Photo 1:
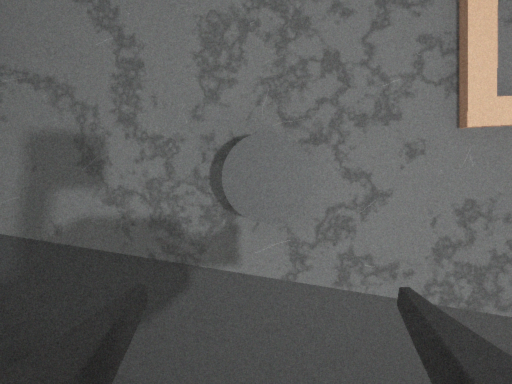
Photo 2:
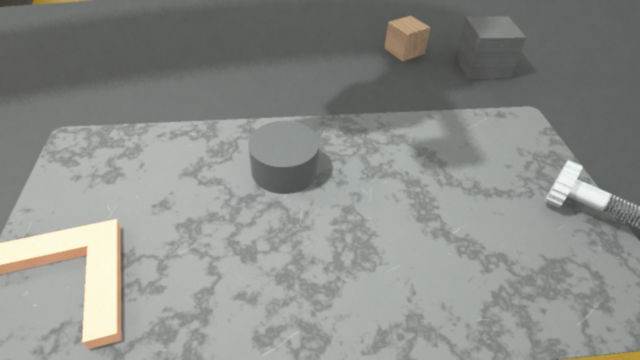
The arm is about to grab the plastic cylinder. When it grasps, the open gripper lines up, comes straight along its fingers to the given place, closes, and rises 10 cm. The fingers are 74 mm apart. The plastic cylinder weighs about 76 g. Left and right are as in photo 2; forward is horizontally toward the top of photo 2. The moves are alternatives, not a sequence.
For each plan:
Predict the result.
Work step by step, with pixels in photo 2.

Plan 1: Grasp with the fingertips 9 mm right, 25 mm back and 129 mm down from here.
Open fingertips: [239, 154] and [325, 140]
Their height above the table: 24 mm
Way in: clear.
The fingers overlap it by 9 mm from their tips.
Width at the pads: 58 mm
Once gripped, the pads press on it head-on.
Weight: about 76 g
Center of mass: [284, 156]
The pads can hold that.
Answer: It's held firmly, and lifts cleanly.

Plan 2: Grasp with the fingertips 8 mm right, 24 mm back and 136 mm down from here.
Open fingertips: [239, 159] and [323, 146]
Their height above the table: 16 mm
Way in: clear.
The fingers overlap it by 17 mm from their tips.
Width at the pads: 58 mm
Once gripped, the pads press on it about 5° from head-on.
Weight: about 76 g
Center of mass: [284, 156]
The pads can hold that.
Answer: It's held firmly, and lifts cleanly.

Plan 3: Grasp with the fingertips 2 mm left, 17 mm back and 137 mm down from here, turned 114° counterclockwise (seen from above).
Open fingertips: [248, 126] and [297, 171]
Their height above the table: 15 mm
Way in: a finger hits the plastic cylinder at [291, 162].
Answer: A finger hits the plastic cylinder on the way in.
